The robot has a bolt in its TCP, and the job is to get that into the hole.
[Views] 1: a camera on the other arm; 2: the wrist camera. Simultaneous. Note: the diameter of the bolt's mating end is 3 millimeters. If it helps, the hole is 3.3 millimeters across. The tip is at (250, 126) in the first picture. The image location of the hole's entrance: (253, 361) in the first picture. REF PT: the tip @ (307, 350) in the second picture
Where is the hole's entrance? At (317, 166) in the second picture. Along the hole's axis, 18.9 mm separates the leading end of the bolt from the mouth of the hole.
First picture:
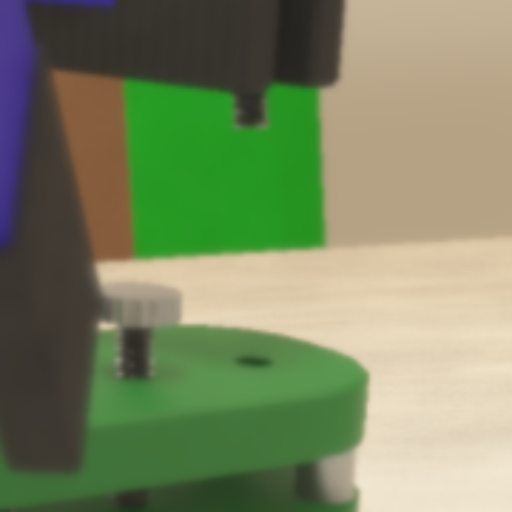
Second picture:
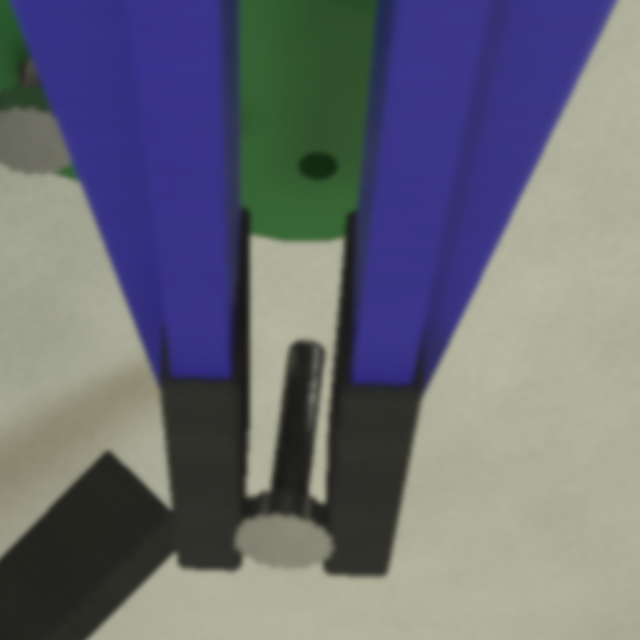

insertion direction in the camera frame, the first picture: [-0.06, 0.94, 0.34]

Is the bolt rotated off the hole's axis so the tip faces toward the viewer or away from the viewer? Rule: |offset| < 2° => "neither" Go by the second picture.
away
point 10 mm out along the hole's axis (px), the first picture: (260, 240)

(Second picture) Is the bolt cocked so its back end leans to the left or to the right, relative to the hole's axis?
left

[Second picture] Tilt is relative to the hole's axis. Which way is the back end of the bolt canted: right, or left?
It's canted left.
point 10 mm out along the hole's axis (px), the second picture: (314, 266)
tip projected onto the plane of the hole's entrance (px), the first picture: (238, 359)

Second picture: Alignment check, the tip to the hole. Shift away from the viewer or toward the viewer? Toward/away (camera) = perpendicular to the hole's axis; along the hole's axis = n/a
away

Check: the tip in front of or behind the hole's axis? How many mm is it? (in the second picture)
in front, 1.3 mm
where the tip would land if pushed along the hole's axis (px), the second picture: (315, 155)
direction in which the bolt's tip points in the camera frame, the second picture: [0.13, -0.88, 0.46]

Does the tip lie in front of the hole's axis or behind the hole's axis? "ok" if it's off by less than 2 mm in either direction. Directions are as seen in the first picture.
ok
